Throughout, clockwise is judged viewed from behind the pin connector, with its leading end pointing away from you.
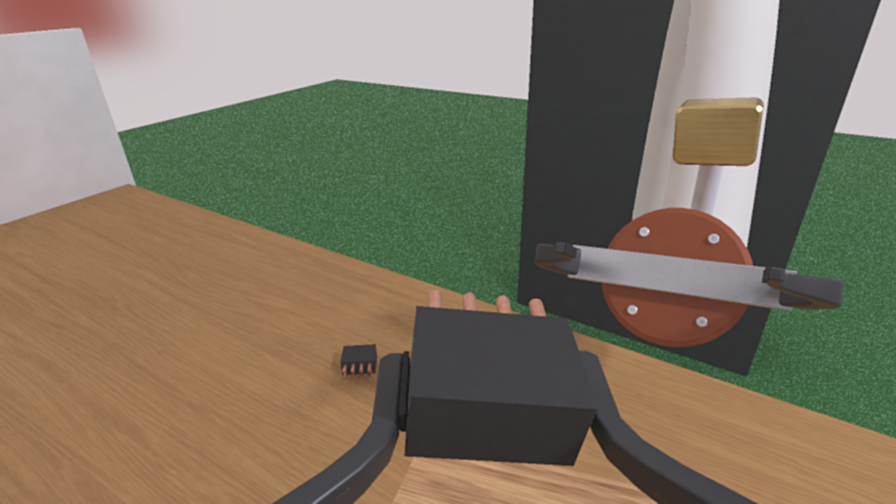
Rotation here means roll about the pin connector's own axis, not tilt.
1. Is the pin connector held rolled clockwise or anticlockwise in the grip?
clockwise
